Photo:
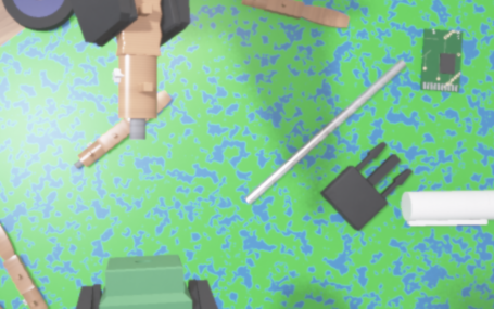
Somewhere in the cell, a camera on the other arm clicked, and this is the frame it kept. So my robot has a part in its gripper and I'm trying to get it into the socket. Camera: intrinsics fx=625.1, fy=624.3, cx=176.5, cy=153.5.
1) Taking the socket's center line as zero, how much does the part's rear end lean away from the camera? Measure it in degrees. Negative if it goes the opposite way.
-1.0

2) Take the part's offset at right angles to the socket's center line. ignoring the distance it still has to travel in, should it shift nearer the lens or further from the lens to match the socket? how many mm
further from the lens, 6.8 mm

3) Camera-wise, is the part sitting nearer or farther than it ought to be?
nearer

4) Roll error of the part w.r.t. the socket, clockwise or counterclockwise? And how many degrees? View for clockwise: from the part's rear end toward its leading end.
Can't tell exactly from this view: somewhere between 11.0 deg counterclockwise and 41.0 deg counterclockwise. A closer look or another angle would help.

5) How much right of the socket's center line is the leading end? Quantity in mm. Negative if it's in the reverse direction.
-0.3

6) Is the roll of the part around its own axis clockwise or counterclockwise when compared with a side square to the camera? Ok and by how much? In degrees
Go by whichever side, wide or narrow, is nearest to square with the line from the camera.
Unclear from this view: probably between 5.0 deg counterclockwise and 36.0 deg counterclockwise. A closer look or another angle would help.

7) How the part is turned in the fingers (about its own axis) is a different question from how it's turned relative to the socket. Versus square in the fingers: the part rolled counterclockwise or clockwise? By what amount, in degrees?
Unclear from this view: somewhere between 44.0 deg clockwise and 13.0 deg clockwise. A closer look or another angle would help.

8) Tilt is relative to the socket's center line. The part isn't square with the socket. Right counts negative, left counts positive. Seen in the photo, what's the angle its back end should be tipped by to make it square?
2.9°

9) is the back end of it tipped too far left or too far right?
right

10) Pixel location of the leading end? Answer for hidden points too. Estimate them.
(137, 139)

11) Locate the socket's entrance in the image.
(144, 261)

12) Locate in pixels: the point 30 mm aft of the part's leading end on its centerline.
(138, 5)

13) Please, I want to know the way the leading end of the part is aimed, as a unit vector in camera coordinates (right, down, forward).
[-0.01, 1.00, 0.04]

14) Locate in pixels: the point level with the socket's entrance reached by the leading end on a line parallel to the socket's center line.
(143, 267)

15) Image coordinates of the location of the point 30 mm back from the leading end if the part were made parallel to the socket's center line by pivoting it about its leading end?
(131, 5)
